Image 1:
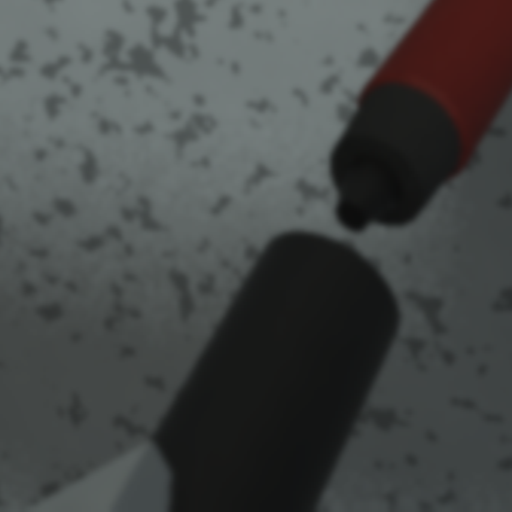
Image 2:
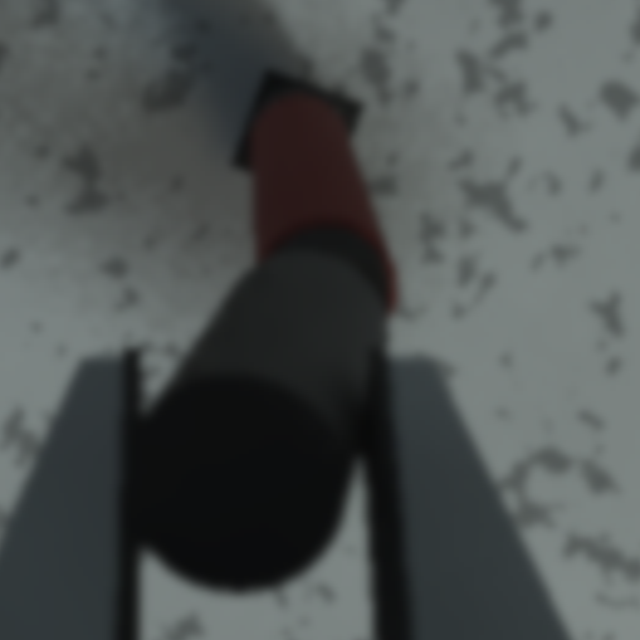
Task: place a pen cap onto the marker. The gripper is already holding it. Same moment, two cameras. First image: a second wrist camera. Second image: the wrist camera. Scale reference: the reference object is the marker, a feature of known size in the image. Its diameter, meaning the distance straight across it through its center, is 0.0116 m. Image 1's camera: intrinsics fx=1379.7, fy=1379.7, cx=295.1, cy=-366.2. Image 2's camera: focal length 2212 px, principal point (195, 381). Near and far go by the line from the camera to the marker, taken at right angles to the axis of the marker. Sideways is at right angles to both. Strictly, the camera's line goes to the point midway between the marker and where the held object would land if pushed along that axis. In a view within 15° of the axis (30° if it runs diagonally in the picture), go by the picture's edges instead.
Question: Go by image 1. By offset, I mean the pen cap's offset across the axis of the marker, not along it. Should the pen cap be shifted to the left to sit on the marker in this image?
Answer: Yes
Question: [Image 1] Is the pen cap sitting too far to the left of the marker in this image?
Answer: No
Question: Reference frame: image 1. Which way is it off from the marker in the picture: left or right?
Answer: Right
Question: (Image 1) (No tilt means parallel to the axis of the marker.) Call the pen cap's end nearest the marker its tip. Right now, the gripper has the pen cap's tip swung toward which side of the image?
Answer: Left
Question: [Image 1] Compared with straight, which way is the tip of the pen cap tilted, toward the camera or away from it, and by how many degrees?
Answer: Toward the camera, 4°
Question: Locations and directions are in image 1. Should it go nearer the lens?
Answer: Yes
